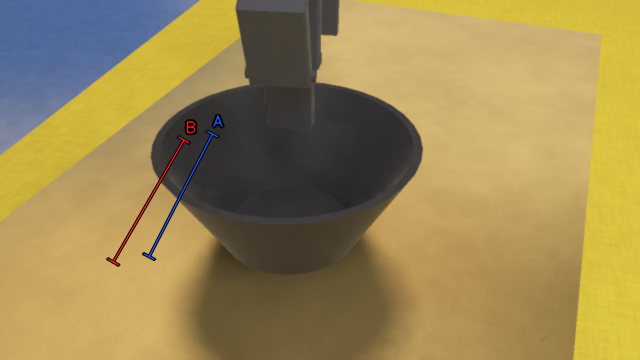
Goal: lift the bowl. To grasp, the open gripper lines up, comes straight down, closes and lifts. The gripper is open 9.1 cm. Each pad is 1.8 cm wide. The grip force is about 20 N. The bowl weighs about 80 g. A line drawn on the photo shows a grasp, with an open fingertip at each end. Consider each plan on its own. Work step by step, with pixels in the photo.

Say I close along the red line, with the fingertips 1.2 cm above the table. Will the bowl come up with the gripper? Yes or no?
Open fingertips: (113, 261) and (183, 140)
Way in: clear.
The fingers overlap it by 3.3 cm from their tips.
They only catch its edge, so the first finger pushes it aside.
Answer: No

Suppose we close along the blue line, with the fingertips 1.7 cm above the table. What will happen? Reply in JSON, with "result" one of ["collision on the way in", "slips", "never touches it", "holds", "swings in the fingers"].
Open fingertips: (149, 256) and (212, 134)
Way in: clear.
The fingers overlap it by 2.8 cm from their tips.
They meet a corner or a slope.
That's too steep for friction to hold.
Answer: {"result": "slips"}
